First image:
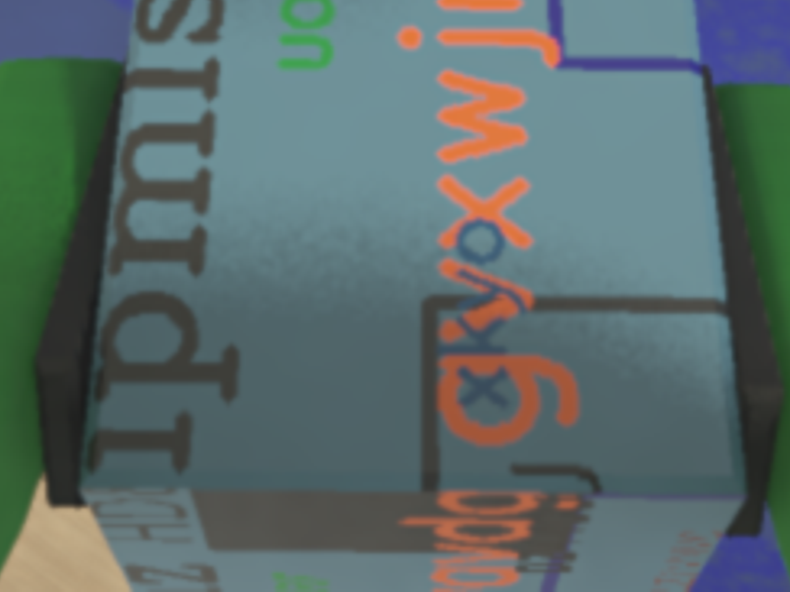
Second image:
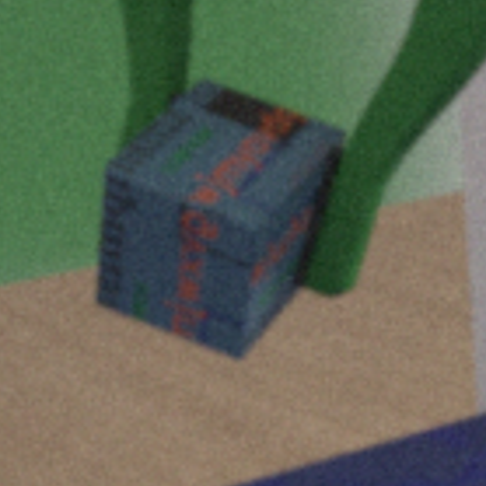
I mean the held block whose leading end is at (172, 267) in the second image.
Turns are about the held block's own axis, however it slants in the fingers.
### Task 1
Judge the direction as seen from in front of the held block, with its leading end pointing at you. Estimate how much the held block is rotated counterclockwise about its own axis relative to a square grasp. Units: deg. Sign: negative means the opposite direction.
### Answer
-2
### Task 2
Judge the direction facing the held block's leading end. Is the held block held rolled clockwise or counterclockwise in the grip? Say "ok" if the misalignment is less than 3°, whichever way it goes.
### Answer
ok
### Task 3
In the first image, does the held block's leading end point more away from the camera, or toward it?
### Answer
away
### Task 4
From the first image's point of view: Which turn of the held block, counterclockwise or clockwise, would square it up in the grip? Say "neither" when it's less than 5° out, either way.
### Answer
neither
